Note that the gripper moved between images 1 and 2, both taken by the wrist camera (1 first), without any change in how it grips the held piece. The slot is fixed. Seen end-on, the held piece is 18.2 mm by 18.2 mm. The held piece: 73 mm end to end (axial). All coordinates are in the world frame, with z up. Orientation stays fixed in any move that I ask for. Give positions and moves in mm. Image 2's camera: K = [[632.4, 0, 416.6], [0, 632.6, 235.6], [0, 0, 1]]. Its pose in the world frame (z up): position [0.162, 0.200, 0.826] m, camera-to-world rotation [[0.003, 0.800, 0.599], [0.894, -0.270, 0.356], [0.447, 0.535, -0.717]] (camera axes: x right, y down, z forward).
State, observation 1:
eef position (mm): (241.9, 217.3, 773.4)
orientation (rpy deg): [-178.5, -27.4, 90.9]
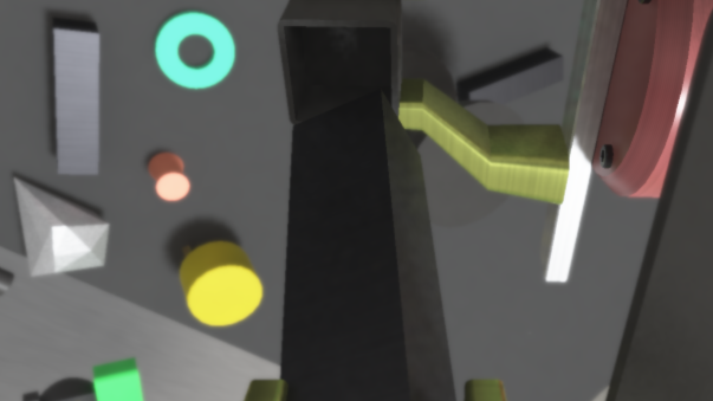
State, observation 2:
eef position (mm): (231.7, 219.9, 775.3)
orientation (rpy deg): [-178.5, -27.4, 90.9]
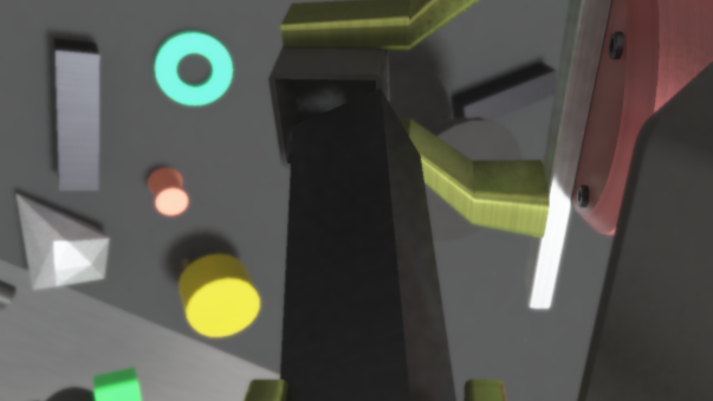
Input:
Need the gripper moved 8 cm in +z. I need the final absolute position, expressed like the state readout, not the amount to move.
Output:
(231.7, 219.9, 855.3)

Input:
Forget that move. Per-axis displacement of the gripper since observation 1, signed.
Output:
(-10.2, 2.6, 1.9)

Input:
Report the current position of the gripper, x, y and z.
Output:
(231.7, 219.9, 775.3)

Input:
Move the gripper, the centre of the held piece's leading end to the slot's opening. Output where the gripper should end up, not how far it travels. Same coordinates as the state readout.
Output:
(231.2, 217.0, 766.8)
